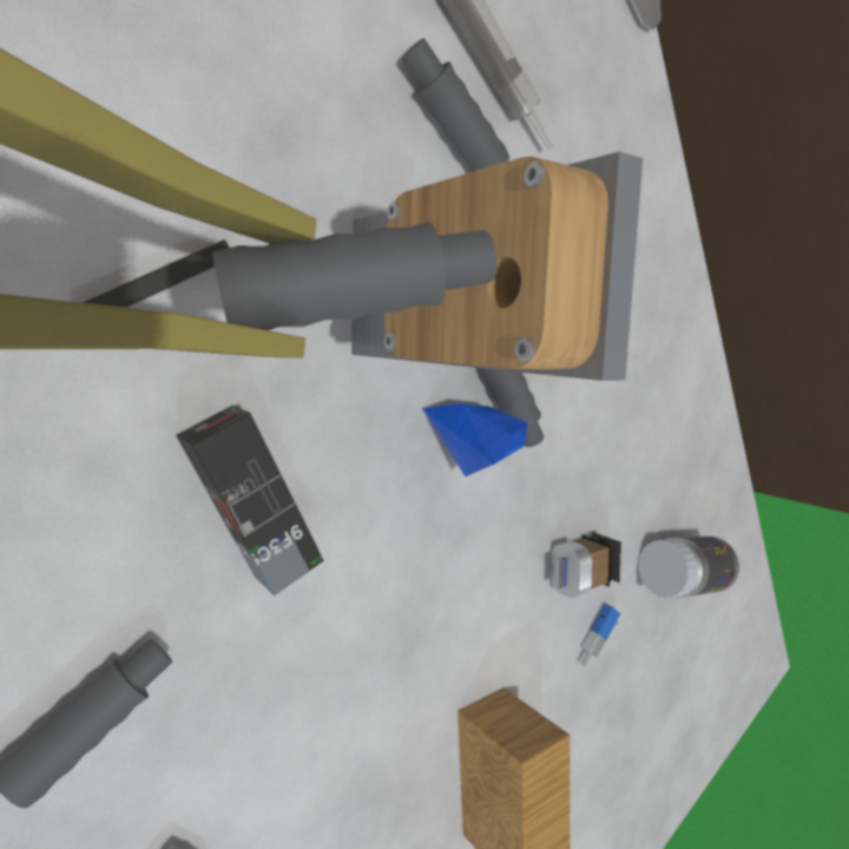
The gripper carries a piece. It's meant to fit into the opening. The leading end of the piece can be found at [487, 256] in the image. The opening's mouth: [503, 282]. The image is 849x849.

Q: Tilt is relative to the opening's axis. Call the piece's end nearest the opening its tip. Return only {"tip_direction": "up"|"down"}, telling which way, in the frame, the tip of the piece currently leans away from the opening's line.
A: {"tip_direction": "up"}
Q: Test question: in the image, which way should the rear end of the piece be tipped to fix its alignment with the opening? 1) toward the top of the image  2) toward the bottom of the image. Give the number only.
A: 1
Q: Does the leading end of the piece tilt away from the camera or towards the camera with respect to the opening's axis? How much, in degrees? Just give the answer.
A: 18.4° towards
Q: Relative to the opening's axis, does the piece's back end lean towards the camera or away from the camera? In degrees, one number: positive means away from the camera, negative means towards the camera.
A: 18.4
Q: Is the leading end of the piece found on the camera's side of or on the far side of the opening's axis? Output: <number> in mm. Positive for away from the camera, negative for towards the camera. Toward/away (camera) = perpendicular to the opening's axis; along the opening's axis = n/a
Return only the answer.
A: -7
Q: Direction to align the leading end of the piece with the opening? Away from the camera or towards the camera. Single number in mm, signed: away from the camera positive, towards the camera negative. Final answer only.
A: 7
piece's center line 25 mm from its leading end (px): [388, 270]
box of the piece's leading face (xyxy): [478, 230, 496, 281]
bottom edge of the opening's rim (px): [500, 308]
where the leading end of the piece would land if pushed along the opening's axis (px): [525, 261]
